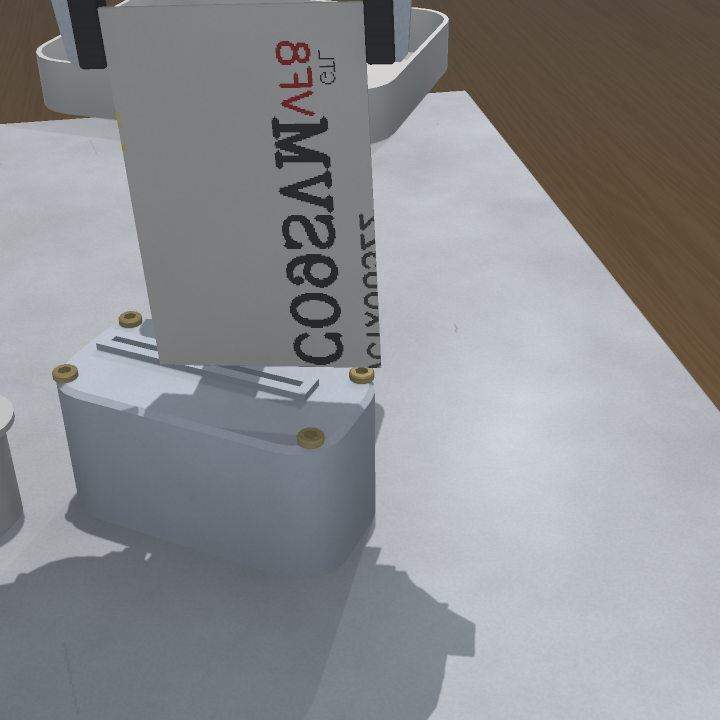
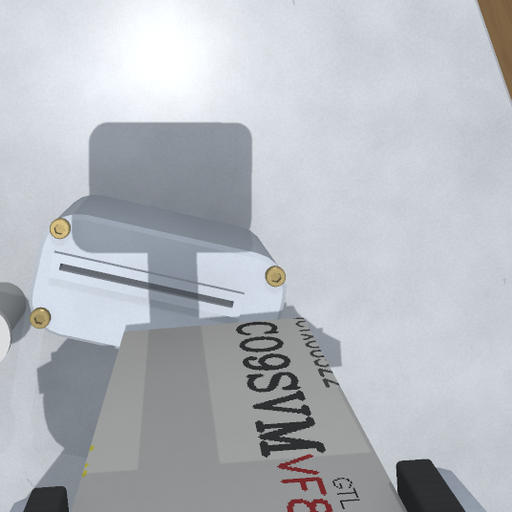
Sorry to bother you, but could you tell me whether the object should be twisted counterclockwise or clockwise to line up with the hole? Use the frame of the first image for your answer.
Clockwise
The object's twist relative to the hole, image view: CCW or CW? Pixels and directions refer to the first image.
CCW
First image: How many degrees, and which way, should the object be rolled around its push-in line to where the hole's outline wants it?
18° clockwise.
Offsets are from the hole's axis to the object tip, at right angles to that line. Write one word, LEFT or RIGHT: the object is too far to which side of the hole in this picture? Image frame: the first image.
RIGHT
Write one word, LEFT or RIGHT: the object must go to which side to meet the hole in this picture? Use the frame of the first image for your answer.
LEFT
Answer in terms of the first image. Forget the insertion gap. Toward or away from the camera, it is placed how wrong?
Too much toward the camera
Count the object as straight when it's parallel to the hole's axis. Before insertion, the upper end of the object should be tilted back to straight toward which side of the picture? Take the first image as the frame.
Right
